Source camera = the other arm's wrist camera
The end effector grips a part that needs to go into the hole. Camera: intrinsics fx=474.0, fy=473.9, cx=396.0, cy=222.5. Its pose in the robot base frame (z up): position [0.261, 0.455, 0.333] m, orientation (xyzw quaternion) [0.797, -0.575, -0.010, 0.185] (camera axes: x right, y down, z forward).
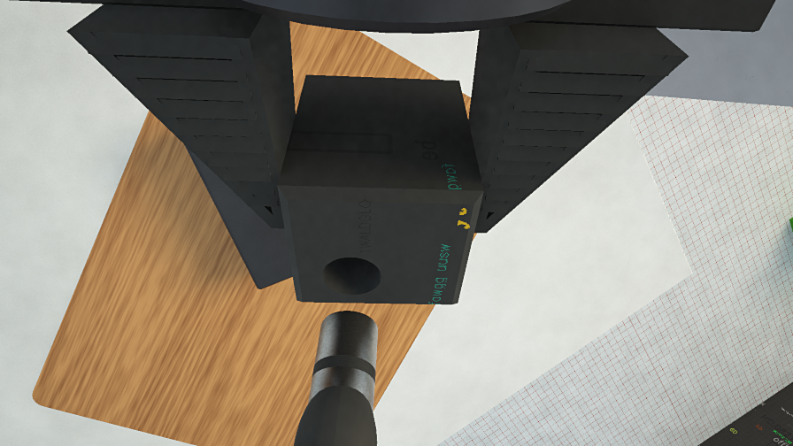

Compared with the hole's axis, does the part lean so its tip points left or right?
Right
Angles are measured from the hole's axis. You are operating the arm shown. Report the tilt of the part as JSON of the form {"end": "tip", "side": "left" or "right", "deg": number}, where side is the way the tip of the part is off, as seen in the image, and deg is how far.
{"end": "tip", "side": "right", "deg": 2}
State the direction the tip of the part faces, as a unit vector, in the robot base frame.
[0.47, -0.04, -0.88]
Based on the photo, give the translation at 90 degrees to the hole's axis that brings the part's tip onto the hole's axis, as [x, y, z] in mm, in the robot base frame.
[4.5, 1.9, 2.4]
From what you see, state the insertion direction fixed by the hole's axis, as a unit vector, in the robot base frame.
[0.47, 0.00, -0.88]
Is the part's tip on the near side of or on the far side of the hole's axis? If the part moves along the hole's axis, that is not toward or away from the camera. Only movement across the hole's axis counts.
Far side
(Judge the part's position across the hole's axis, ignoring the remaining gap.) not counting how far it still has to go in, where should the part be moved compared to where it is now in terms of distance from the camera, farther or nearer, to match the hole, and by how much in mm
nearer, 5.4 mm
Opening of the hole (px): (351, 276)
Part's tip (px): (349, 326)
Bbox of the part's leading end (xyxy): [322, 310, 376, 341]
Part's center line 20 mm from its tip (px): (339, 418)
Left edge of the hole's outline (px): (322, 275)
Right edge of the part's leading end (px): (376, 329)
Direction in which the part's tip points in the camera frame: [0.02, -0.69, 0.72]
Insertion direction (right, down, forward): [-0.01, -0.70, 0.71]
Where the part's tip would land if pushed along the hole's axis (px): (352, 291)
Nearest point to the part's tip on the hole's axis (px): (349, 312)
